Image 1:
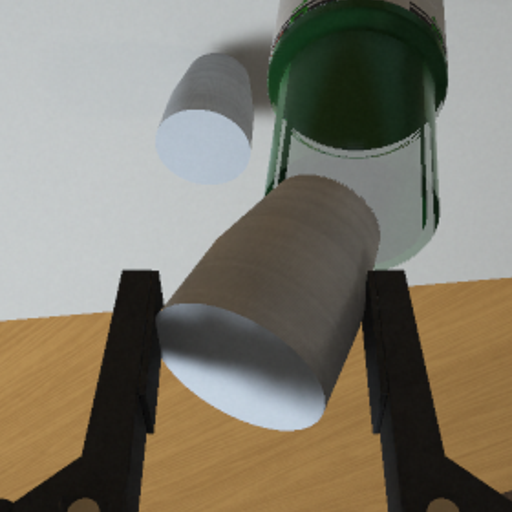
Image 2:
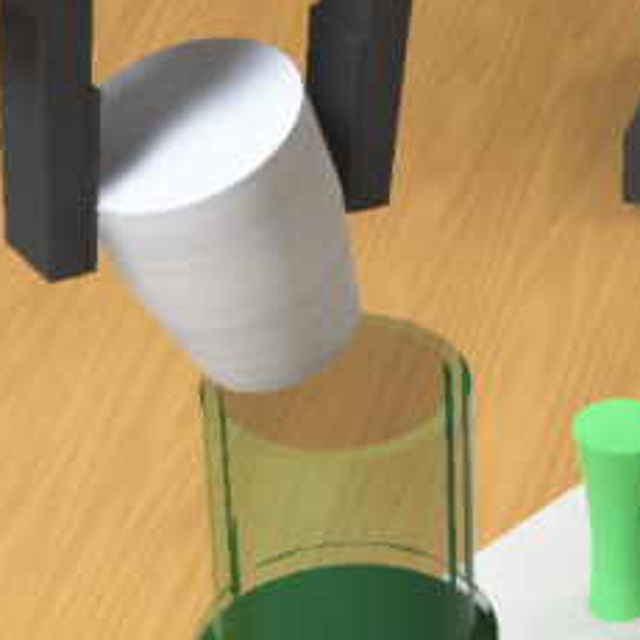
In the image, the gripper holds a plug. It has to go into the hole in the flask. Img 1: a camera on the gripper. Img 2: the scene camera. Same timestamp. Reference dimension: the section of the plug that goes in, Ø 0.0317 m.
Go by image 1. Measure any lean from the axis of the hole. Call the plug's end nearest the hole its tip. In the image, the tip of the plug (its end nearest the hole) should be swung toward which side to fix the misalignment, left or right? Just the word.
left

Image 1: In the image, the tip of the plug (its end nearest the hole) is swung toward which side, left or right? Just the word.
right

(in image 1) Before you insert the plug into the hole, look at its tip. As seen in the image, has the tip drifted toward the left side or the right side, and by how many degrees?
The right side, 20 degrees

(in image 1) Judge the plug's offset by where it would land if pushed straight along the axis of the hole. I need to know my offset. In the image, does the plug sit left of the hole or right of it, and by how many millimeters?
Left of it, 5.2 mm

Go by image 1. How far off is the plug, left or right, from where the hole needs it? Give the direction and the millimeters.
5.2 mm left

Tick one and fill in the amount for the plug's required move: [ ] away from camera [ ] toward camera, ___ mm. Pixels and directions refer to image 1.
Away from camera, 6.1 mm
